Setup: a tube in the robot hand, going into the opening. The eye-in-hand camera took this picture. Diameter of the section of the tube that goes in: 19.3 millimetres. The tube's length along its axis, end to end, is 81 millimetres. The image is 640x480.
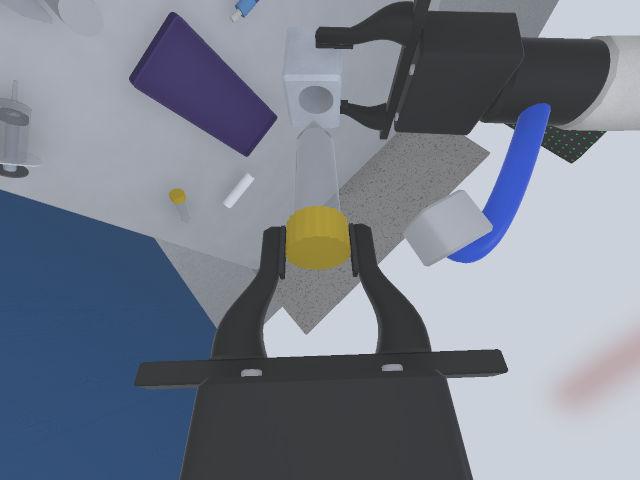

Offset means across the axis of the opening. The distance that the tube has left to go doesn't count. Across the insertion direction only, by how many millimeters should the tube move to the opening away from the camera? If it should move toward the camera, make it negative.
+4.4 mm
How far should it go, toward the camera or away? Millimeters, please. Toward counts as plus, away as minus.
-4.4 mm
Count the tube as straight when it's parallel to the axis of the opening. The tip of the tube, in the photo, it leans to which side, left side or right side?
left
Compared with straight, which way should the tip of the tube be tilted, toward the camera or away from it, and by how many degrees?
Toward the camera, 17°
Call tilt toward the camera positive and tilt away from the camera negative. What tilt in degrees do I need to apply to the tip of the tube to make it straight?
+17°
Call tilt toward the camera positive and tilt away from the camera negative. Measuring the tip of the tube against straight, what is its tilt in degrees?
-17°
